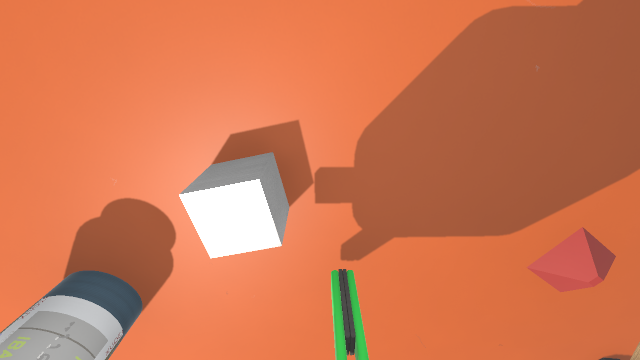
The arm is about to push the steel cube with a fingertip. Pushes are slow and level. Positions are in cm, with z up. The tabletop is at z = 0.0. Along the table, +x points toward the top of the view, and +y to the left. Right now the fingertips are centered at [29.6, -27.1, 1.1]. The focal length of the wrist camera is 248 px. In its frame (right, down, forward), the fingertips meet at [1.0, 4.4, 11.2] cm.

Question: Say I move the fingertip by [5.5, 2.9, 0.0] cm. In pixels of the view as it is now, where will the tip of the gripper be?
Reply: [266, 162]

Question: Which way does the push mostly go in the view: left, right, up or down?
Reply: up

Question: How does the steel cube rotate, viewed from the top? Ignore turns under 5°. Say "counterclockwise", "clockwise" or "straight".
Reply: counterclockwise
